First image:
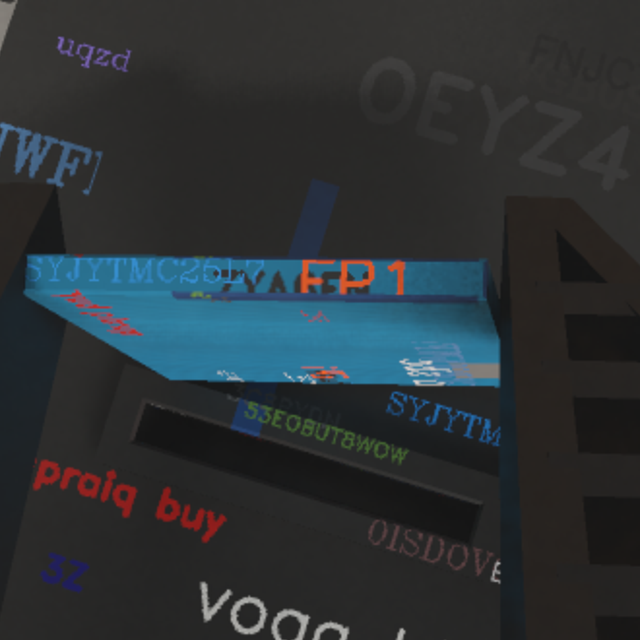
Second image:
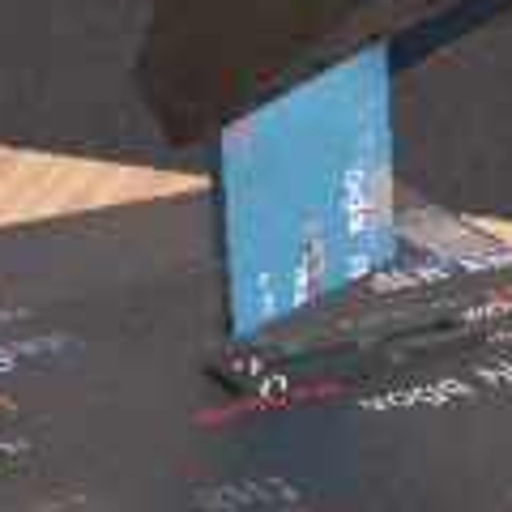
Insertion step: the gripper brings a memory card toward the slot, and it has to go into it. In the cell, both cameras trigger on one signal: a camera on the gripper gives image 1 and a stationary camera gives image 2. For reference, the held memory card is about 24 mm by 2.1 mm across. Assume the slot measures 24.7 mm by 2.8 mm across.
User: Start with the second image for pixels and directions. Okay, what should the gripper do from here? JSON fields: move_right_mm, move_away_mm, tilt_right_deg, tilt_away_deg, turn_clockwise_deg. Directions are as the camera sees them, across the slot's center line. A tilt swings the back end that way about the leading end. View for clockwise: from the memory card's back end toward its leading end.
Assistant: {"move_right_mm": 3.9, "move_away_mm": -6.4, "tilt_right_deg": 5, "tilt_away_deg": 2, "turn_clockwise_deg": 15}

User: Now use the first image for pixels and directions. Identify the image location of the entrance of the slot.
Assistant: (305, 472)

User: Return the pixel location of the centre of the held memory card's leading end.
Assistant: (341, 368)

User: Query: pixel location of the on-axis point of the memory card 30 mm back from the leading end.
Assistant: (258, 283)

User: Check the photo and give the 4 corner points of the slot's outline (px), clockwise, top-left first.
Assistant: (145, 402), (479, 504), (468, 543), (133, 439)

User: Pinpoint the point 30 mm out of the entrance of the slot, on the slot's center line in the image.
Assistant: (258, 455)

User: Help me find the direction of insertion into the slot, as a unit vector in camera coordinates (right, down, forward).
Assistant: [0.03, 0.11, 0.99]

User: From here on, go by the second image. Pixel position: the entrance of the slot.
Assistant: (346, 344)

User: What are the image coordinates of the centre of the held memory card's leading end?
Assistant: (309, 295)

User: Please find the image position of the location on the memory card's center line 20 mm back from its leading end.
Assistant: (298, 106)

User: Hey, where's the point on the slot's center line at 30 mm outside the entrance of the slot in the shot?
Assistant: (362, 52)

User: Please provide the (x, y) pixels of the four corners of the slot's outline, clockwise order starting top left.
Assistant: (232, 362), (441, 317), (457, 326), (248, 373)

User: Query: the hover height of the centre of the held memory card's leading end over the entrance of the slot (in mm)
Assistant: 2 mm

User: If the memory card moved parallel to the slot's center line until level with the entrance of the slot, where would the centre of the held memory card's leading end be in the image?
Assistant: (308, 317)

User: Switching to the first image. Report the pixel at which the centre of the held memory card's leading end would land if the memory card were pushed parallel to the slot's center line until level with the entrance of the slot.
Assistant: (343, 371)

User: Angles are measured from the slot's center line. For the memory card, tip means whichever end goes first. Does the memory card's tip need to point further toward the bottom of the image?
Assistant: No

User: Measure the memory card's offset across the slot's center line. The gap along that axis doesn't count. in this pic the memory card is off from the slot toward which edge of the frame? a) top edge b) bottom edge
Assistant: a

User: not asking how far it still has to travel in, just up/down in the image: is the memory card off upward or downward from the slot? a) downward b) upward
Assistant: b
